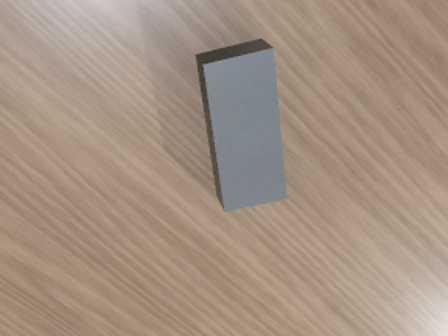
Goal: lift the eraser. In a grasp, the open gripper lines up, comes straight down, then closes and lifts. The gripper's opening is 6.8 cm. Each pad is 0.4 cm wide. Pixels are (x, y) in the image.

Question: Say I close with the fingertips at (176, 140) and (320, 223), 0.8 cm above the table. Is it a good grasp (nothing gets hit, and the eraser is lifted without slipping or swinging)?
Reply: No
